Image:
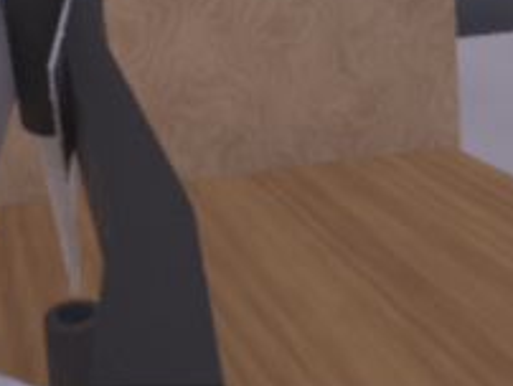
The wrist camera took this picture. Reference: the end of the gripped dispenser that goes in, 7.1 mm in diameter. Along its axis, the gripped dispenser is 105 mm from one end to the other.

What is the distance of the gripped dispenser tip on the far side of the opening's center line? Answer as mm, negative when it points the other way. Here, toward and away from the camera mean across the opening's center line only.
4.7

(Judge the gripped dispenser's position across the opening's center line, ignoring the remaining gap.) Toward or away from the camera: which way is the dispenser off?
Away from the camera

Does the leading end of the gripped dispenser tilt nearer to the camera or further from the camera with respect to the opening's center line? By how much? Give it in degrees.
17 deg further

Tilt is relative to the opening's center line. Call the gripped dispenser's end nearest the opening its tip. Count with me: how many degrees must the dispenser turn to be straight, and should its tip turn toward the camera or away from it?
17 degrees, toward the camera.

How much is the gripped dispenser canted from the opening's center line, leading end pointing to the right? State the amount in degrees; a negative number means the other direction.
2

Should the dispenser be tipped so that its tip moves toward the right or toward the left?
Its tip should move toward the left.

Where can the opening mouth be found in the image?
(75, 313)

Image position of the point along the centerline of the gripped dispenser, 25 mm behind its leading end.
(63, 199)

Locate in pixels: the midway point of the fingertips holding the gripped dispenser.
(44, 36)

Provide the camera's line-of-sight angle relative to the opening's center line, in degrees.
62

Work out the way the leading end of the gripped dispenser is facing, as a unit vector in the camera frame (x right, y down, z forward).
[0.05, 0.88, 0.47]

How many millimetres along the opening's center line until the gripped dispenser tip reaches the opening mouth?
2.2 mm

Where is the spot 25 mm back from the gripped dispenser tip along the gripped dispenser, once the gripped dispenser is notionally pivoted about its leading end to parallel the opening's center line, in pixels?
(66, 180)

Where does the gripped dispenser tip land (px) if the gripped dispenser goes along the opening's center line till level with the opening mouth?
(76, 302)
